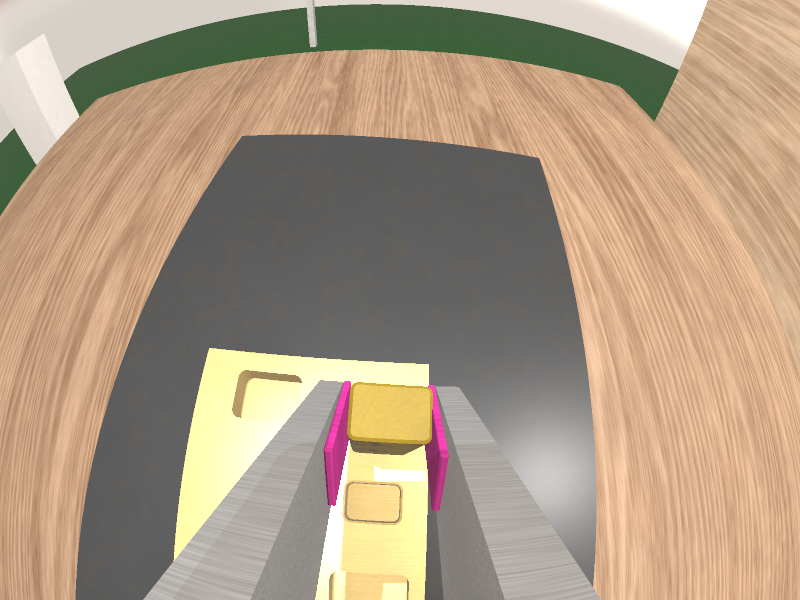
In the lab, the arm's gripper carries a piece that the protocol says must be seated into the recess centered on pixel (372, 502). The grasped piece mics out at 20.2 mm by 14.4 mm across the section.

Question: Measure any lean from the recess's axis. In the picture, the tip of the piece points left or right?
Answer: left
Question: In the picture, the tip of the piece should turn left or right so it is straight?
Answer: right
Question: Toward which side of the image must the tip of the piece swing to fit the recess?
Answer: Right
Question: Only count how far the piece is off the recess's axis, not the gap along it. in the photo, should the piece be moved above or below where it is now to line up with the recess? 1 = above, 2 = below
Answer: 2
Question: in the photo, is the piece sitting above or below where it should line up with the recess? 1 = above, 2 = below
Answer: 1
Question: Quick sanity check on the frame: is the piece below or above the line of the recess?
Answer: Above
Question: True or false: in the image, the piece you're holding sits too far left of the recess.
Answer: False
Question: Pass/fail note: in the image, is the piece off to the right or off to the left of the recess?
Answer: Off to the right
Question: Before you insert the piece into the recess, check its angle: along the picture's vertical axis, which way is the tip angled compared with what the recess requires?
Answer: Up
